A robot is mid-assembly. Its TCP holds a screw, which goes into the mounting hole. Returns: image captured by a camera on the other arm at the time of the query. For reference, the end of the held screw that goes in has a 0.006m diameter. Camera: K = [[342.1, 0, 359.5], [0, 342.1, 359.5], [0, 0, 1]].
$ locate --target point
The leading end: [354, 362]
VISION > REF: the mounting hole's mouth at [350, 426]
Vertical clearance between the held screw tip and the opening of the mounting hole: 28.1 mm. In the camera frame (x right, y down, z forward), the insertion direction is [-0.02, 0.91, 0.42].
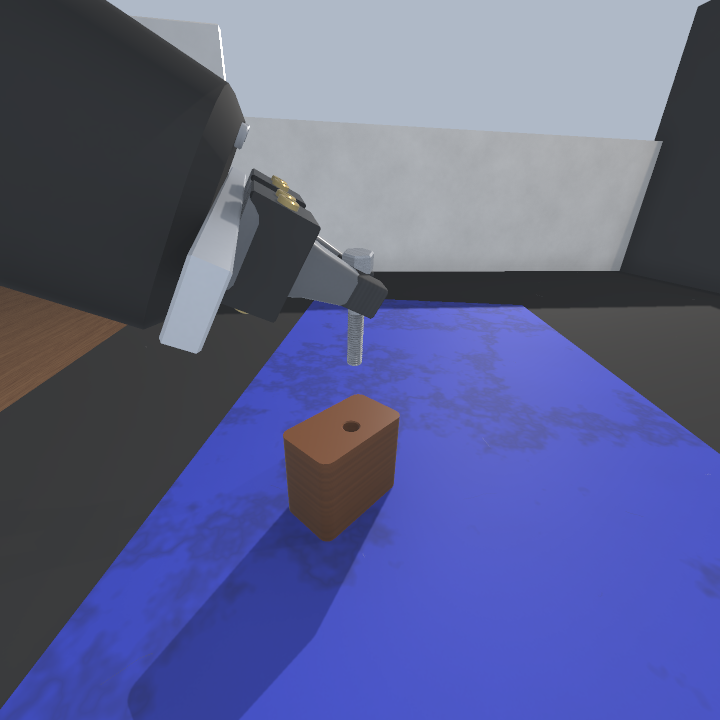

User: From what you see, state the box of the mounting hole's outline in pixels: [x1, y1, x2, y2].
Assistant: [342, 421, 359, 431]
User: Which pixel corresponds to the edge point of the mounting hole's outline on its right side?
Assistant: [359, 426]
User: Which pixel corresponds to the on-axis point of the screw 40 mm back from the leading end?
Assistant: [358, 260]
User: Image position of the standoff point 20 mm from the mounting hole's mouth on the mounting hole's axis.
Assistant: [351, 384]
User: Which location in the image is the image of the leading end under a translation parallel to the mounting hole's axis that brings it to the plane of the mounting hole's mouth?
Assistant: [353, 421]
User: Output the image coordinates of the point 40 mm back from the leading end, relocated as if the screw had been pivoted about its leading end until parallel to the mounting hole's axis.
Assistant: [356, 256]
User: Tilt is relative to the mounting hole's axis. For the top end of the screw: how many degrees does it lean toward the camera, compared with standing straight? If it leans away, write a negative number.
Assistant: +9°
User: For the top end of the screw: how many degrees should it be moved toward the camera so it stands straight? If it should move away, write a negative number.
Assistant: -9°
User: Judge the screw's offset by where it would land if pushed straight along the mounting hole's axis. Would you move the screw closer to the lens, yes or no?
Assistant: Yes
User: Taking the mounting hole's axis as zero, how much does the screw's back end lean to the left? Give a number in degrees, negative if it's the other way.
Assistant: -1
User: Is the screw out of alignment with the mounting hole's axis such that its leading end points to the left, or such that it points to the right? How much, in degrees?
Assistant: Left, 1 deg
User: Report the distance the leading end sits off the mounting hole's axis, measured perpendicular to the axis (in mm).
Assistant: 3.3 mm
